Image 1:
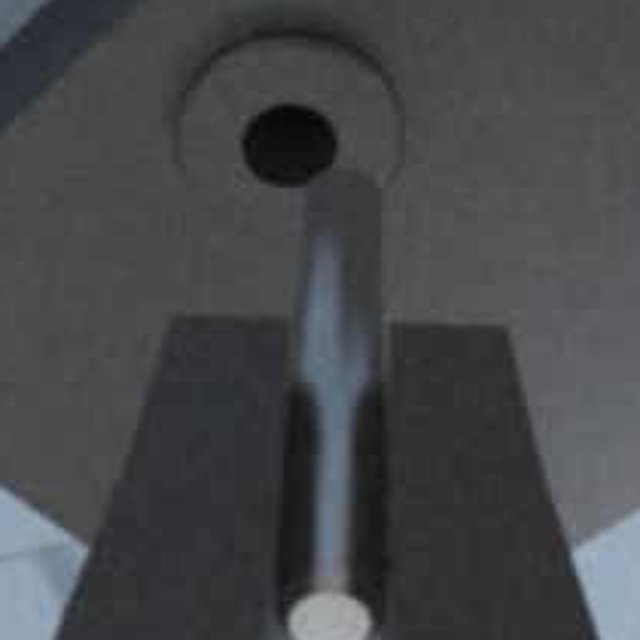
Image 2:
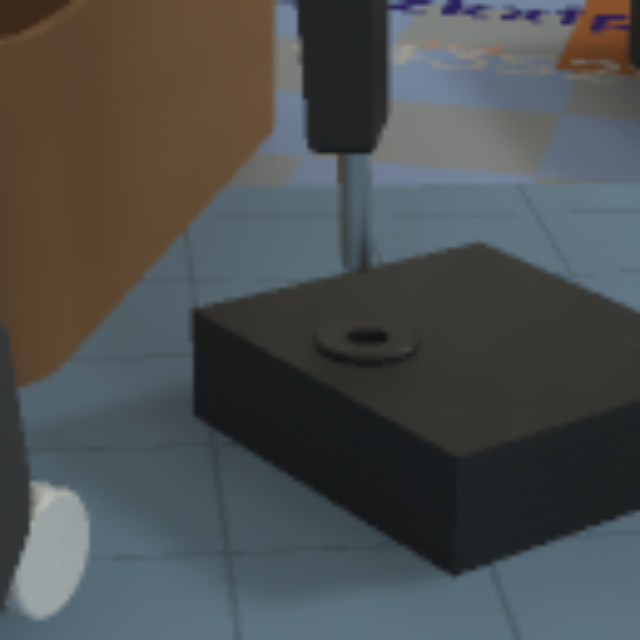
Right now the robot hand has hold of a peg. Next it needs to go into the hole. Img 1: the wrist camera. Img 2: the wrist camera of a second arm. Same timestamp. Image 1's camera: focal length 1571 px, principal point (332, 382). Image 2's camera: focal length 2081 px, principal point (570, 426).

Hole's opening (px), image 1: (289, 146)
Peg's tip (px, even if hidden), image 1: (343, 197)
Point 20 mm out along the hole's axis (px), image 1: (293, 336)
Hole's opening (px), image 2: (366, 336)
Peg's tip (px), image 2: (357, 268)
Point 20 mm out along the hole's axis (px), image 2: (369, 201)
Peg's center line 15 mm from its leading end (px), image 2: (354, 167)
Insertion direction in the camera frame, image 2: [-0.06, 0.91, 0.41]
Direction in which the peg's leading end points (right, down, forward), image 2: [-0.02, 0.89, 0.46]
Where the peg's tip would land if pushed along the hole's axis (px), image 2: (356, 328)
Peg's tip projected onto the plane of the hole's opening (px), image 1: (337, 120)

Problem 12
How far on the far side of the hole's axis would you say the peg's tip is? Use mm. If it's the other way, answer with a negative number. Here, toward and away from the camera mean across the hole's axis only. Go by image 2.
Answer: 3.1

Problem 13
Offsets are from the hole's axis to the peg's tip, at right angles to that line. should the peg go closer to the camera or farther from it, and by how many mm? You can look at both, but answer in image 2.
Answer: closer to the camera, 3.1 mm

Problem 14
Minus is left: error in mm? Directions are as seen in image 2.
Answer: -1.5 mm

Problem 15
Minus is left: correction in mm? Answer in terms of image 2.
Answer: 1.5 mm

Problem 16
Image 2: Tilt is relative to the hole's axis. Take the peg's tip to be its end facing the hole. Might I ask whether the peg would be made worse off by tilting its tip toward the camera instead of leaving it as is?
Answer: No
